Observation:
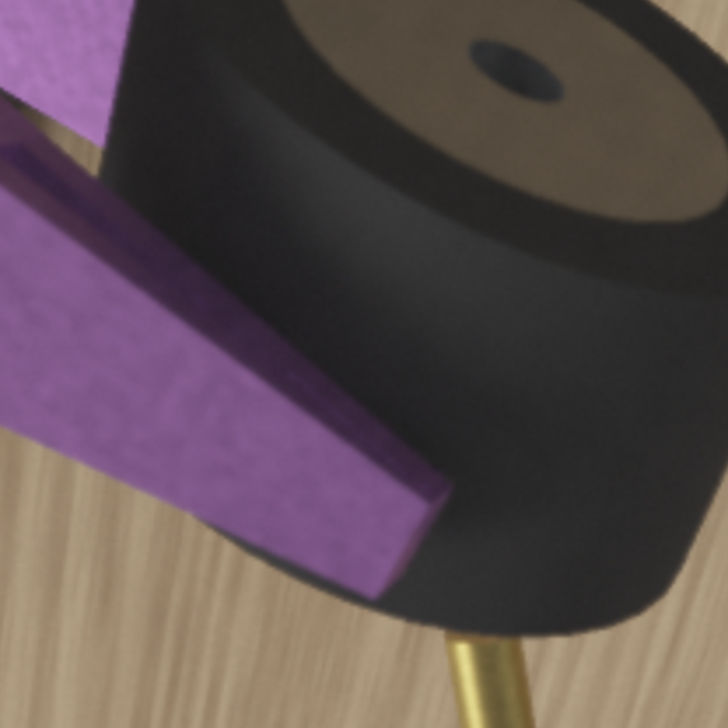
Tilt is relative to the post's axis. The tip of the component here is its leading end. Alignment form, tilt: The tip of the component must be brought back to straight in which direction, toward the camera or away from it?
The tip must be brought back 24° toward the camera.
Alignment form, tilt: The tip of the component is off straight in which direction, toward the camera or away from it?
The tip is off straight by 24° away from the camera.
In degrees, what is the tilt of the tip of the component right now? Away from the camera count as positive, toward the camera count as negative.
+24°
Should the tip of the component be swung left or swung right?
It should be swung right.
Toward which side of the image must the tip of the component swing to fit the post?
Right
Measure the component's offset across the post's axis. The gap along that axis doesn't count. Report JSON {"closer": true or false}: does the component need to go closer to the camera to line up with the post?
{"closer": true}
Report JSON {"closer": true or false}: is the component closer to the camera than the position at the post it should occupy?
{"closer": false}
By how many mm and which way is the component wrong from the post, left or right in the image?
3 mm left
